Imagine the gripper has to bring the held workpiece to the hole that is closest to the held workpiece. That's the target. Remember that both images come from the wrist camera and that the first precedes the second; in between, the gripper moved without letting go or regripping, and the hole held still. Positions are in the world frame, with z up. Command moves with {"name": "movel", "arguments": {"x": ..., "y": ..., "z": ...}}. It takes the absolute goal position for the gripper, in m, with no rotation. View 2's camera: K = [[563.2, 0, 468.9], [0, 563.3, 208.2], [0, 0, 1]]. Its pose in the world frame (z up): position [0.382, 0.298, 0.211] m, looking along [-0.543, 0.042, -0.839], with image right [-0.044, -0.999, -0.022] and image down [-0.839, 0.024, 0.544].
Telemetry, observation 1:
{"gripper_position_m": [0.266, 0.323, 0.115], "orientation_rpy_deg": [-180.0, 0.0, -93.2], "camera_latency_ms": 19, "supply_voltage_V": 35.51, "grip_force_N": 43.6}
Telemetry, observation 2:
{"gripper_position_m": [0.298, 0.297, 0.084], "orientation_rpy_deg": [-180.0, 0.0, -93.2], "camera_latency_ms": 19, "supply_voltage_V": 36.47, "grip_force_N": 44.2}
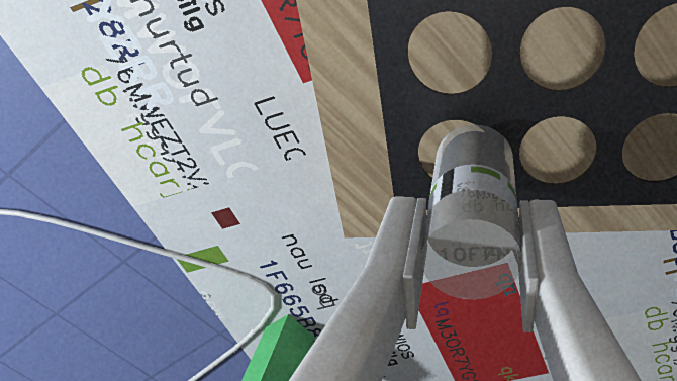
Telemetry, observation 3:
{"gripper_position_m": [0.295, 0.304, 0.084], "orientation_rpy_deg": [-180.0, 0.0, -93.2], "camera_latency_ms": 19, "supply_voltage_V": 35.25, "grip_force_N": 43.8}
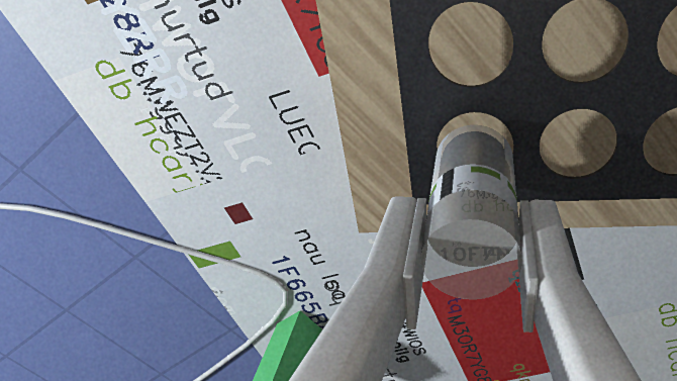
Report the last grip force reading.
43.8 N
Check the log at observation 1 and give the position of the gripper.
[0.266, 0.323, 0.115]
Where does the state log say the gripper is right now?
[0.295, 0.304, 0.084]
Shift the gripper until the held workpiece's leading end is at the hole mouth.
{"name": "movel", "arguments": {"x": 0.295, "y": 0.304, "z": 0.077}}
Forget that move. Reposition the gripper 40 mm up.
{"name": "movel", "arguments": {"x": 0.295, "y": 0.304, "z": 0.124}}
